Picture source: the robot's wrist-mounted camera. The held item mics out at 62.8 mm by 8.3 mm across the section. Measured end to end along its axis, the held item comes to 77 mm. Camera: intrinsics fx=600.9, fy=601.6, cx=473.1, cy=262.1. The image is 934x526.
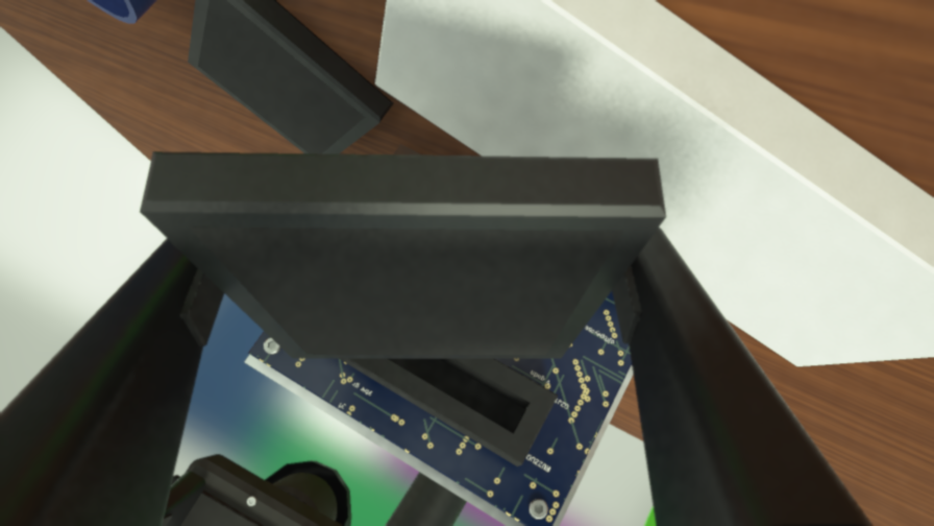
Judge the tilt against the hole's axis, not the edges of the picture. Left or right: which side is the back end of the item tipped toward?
Right

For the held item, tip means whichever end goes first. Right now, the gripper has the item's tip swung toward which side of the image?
Left

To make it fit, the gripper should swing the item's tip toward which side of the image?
Right

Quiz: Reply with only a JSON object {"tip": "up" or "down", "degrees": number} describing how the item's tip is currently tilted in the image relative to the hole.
{"tip": "down", "degrees": 2}

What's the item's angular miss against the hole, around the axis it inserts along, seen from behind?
31 degrees counterclockwise

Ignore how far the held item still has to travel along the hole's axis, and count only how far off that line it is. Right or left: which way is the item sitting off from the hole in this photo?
right
